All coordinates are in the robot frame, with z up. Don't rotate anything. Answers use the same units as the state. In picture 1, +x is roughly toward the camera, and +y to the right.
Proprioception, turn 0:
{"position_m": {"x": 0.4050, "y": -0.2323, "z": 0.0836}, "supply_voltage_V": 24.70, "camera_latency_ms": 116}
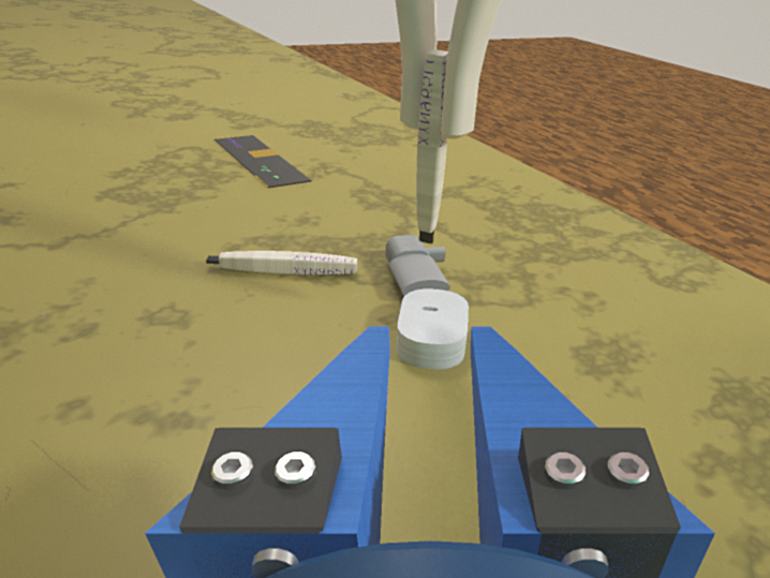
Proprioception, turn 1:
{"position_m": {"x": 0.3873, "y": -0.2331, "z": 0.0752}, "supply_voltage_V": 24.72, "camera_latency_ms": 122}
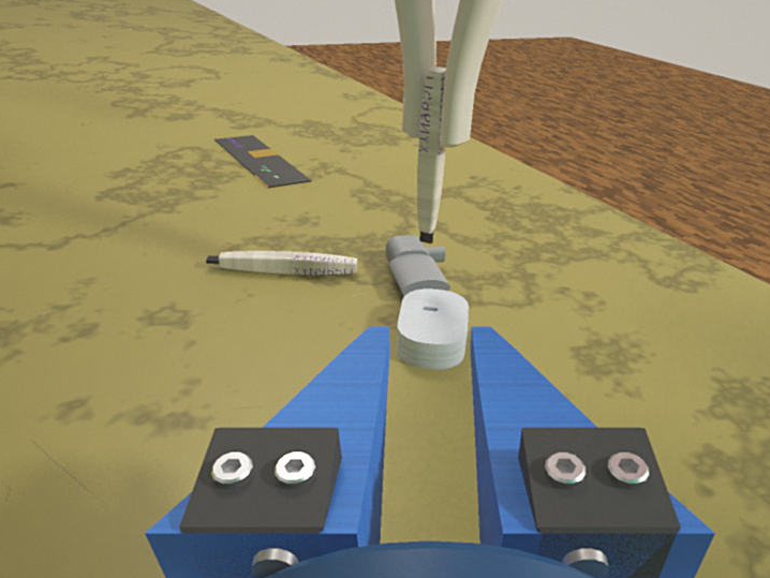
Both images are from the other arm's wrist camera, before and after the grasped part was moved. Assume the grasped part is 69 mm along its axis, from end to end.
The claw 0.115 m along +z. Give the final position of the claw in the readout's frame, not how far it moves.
{"x": 0.3873, "y": -0.2331, "z": 0.1902}
